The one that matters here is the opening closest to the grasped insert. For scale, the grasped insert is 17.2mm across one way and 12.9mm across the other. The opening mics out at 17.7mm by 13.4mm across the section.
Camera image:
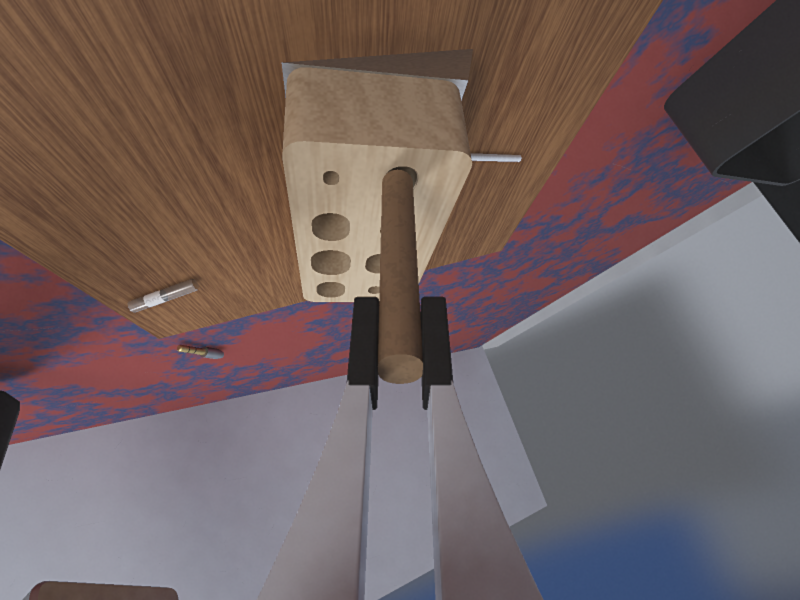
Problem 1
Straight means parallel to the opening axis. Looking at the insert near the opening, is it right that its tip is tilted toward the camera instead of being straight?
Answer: No

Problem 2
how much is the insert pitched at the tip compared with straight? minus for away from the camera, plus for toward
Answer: -16°

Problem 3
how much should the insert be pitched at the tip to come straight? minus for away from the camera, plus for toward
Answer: +16°

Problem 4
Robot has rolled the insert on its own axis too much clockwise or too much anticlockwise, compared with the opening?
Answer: anticlockwise

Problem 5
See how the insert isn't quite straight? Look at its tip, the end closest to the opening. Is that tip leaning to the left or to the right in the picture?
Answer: Right

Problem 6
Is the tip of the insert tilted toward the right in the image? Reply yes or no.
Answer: yes

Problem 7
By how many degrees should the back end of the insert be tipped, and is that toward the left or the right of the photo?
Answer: 2°, toward the right.

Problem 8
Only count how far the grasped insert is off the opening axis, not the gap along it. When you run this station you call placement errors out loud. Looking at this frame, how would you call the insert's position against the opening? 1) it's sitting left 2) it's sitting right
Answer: 1

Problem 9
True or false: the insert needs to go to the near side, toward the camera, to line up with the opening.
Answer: False

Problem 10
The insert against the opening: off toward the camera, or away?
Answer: toward the camera

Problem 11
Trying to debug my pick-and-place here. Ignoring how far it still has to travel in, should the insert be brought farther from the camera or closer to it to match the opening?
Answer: Farther
